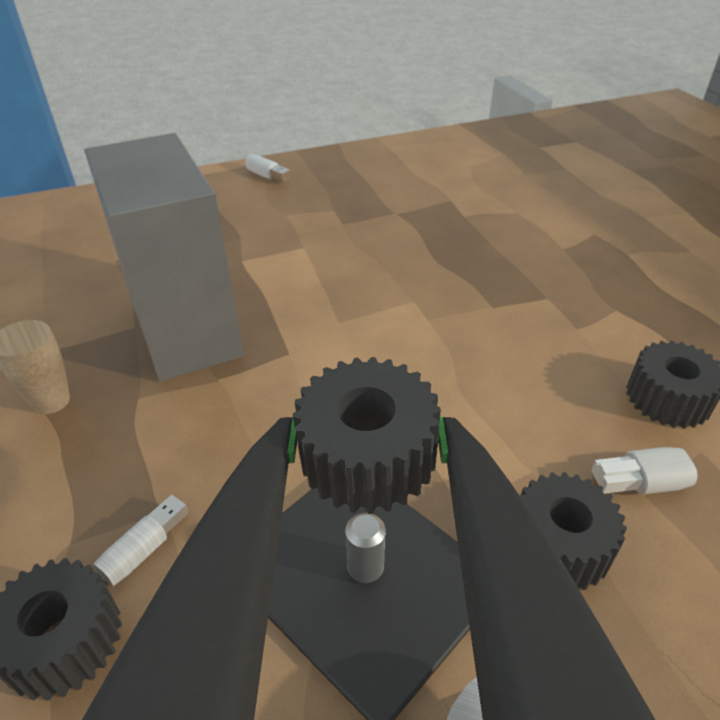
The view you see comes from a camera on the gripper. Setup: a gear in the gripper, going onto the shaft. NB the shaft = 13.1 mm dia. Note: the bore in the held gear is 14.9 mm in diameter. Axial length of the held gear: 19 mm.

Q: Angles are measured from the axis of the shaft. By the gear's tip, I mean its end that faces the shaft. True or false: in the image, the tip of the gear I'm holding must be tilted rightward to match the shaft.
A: False

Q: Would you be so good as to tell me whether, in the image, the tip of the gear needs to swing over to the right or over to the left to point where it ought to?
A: It needs to swing 2° over to the left.

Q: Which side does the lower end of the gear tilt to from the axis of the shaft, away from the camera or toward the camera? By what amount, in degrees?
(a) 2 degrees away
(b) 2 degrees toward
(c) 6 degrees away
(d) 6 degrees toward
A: a

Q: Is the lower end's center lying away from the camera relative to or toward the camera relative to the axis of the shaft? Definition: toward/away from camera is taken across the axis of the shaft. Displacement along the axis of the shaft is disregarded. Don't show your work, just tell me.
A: toward
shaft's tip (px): (365, 526)
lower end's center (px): (368, 454)
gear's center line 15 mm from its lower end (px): (367, 419)
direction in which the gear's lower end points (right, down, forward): [0.03, 0.71, 0.71]
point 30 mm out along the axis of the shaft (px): (365, 469)
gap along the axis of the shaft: 41.7 mm
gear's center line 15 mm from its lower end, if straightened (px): (368, 417)
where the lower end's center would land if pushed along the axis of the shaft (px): (368, 537)
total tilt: 3 degrees
